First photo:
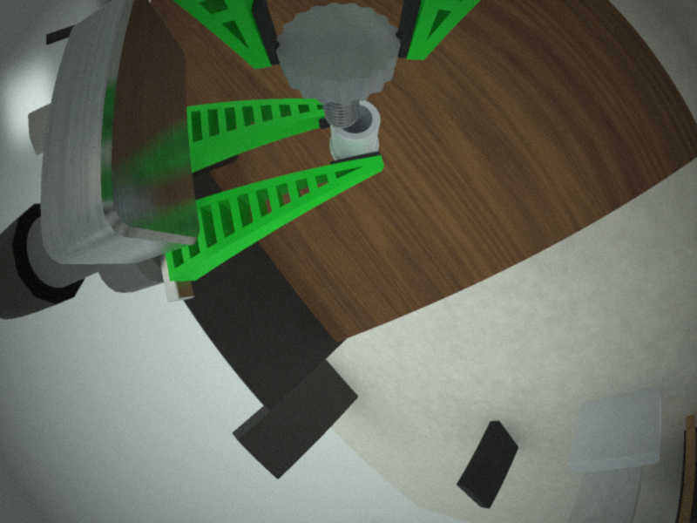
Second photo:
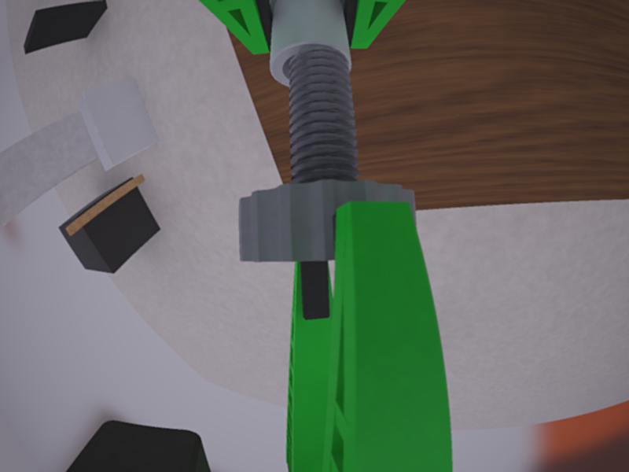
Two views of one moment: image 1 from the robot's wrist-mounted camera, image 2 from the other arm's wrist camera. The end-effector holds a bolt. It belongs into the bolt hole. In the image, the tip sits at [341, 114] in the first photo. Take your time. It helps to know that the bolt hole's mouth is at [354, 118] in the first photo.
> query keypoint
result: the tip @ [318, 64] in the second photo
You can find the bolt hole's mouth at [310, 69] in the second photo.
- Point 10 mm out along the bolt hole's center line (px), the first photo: [355, 103]
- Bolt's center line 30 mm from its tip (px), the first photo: [338, 57]
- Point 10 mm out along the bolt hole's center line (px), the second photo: [312, 106]
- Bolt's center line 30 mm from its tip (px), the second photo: [327, 210]
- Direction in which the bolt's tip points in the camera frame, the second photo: [-0.04, -1.00, 0.05]
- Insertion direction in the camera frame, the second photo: [-0.04, -1.00, 0.05]
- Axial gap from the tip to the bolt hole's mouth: 2.1 mm
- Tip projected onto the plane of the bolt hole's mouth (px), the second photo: [318, 56]
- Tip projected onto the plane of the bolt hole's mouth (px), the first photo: [341, 117]
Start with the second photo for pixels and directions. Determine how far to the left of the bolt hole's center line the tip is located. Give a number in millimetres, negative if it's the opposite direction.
-1.7
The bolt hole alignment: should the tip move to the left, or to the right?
Left
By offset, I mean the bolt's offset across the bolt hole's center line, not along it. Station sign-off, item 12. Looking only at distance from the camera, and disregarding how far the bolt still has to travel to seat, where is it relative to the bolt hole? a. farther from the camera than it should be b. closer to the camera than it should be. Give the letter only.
b
